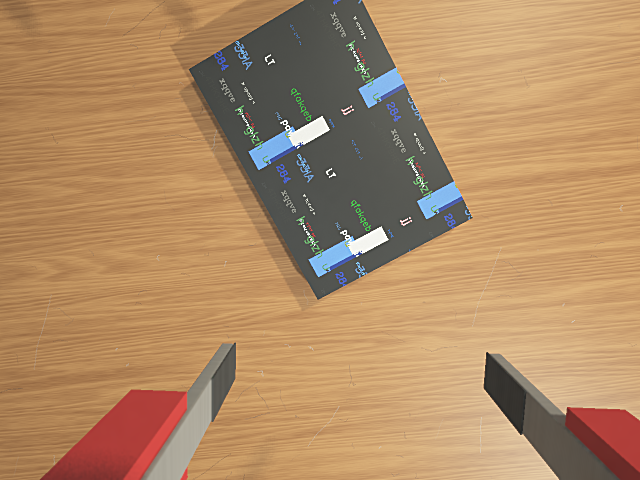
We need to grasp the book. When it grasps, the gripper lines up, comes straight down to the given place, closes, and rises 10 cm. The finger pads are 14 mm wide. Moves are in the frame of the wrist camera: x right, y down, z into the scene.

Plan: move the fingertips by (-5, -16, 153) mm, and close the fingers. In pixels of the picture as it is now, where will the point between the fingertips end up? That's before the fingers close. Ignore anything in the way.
(332, 280)

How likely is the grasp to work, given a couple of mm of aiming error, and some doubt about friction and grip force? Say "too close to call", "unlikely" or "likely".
unlikely

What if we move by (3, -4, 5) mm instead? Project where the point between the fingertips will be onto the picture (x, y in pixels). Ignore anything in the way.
(366, 349)

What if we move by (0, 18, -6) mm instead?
(361, 420)

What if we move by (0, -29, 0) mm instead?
(359, 288)

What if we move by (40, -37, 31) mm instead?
(439, 262)

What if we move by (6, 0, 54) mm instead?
(360, 332)

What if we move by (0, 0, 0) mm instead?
(359, 365)

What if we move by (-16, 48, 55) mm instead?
(318, 424)

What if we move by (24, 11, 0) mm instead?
(422, 393)
